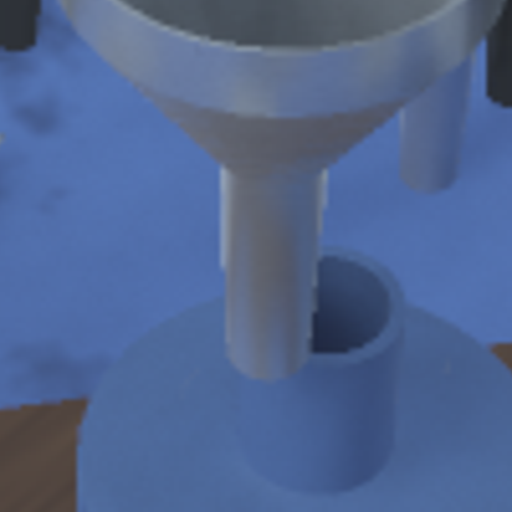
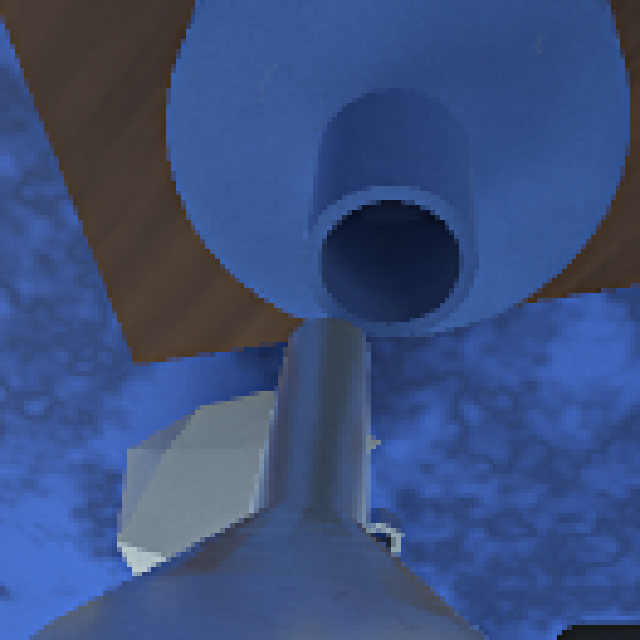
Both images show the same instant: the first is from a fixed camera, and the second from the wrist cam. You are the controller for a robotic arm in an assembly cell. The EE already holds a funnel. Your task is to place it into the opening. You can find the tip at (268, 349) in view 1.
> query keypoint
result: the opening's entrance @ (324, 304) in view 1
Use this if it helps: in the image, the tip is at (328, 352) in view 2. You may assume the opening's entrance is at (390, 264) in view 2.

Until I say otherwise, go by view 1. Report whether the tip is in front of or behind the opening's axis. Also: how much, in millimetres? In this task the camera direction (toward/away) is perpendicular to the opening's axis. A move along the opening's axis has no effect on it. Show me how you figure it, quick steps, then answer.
View 1: tip at (268, 349), opening at (324, 304)
View 2: tip at (328, 352), opening at (390, 264)
Let g be the gap along the axis, d the offset away from view 1's camera, and s the offset to the right in view 1
s ≈ -7.1 mm
In view 1 it looks -6.5 mm out along the axis: 0.67 g + 0.74 d + 0.01 s = -6.5
In view 2 it looks 11.4 mm out along the axis: 0.52 g - 0.85 d + 0.04 s = 11.4
Solving: g = 3.3 mm, d = -11.7 mm
Final answer: in front, 11.7 mm

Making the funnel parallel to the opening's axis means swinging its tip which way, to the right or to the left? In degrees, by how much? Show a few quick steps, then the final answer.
Tip at (268, 349)
50 mm back along its center line: (276, 75)
If it were straight, that would be at (283, 79)
The difference has a component of 6.5 px to the left
At about 8.2 px/mm, that's 6.5 / 8.2 = 0.8 mm
Its tail end leans asin(0.8 / 50) = 1° that way, so its tip points to the right
Final answer: left, 1°

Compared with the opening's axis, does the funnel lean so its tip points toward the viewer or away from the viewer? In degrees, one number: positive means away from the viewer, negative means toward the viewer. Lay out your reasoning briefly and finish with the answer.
Tip at (268, 349)
50 mm back along its center line: (276, 75)
If it were straight, that would be at (283, 79)
The difference has a component of 3.3 px away from the viewer
At about 5.74 px/mm, that's 3.3 / 5.74 = 0.6 mm
Its tail end leans asin(0.6 / 50) = 1° that way, so its tip points toward the viewer
Final answer: -1

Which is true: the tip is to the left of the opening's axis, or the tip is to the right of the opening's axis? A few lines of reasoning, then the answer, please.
Tip at (268, 349), opening at (324, 304)
Gap along the axis ≈ 3.3 mm
Pushed straight in, it lands at (267, 366)
Its miss has a component of 53.3 px to the left
Scale that way ≈ 7.55 px/mm
Offset = 53.3 / 7.55 = 7.1 mm
Final answer: left
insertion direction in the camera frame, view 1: [0.02, 0.70, 0.72]
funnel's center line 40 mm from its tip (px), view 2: (302, 564)
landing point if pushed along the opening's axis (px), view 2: (329, 338)
